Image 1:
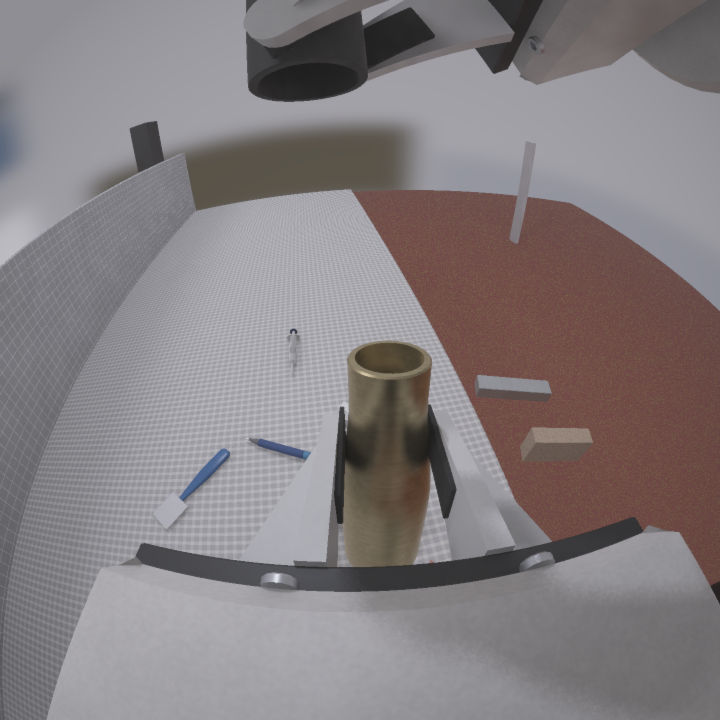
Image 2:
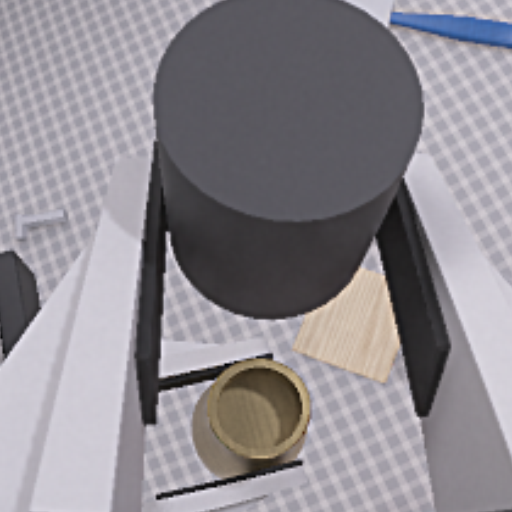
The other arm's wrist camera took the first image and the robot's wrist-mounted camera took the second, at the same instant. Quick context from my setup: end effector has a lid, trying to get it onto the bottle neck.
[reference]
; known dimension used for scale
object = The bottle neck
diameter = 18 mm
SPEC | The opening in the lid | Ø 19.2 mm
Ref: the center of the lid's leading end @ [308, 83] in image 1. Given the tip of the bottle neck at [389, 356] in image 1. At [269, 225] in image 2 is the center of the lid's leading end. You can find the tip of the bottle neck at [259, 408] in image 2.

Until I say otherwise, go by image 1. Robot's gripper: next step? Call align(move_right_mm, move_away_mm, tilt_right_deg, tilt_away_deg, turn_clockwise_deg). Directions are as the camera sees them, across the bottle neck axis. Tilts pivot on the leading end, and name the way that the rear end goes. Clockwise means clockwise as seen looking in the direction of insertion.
align(14.7, -2.1, 3, -1, 0)
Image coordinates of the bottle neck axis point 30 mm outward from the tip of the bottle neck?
[391, 209]
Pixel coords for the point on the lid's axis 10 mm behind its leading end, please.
[305, 42]
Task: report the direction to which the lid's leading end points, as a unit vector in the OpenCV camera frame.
[0.08, 0.89, 0.44]
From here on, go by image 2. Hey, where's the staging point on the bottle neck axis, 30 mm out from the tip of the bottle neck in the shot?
[271, 386]
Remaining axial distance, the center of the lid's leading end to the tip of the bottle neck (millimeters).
56.2 mm
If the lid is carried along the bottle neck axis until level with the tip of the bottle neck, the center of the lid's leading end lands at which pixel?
[248, 326]
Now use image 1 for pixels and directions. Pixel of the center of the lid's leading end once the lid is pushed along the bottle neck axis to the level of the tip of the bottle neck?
[320, 354]
